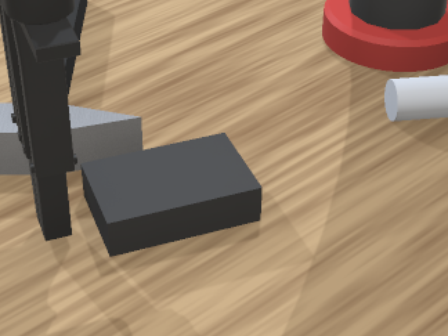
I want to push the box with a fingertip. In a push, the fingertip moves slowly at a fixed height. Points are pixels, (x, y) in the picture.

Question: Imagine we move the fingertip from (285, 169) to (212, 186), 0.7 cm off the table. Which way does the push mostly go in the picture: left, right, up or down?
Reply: left

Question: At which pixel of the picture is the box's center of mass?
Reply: (170, 191)

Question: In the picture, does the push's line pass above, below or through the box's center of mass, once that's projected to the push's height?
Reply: Through it

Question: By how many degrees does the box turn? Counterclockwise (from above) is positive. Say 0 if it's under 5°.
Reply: 0
